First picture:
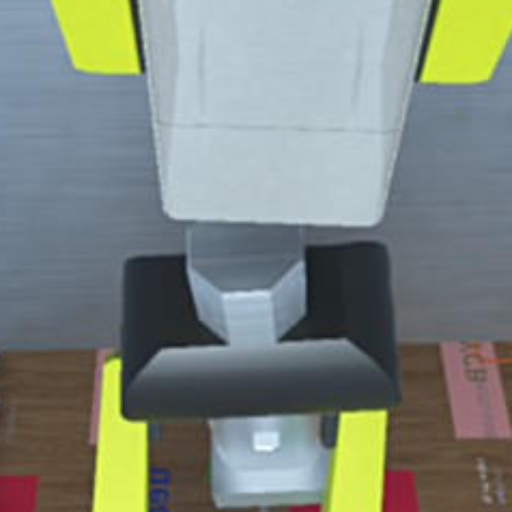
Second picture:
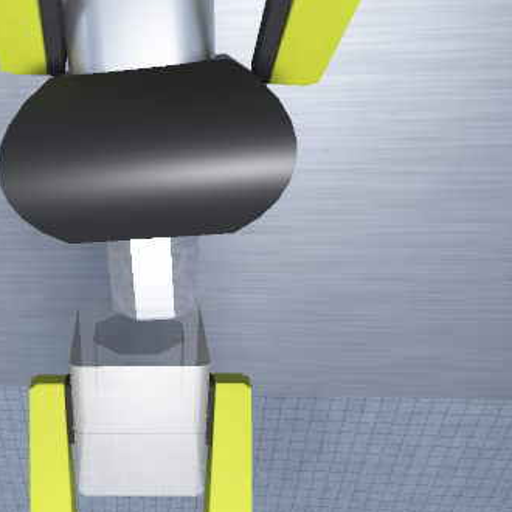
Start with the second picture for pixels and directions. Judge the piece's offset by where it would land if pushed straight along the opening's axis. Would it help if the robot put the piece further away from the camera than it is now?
Yes

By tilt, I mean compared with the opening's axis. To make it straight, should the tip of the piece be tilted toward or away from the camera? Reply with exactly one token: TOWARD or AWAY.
AWAY

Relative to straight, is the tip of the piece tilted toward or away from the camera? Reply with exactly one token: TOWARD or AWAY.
TOWARD

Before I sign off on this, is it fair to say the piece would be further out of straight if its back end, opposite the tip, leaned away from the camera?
Yes

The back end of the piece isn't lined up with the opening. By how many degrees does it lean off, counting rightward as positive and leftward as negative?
-4°

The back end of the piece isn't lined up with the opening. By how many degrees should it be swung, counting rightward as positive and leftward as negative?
+4°

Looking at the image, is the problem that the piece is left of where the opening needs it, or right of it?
It's right of it.

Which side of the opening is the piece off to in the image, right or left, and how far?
Right, 3.4 mm

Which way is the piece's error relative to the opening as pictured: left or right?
Right
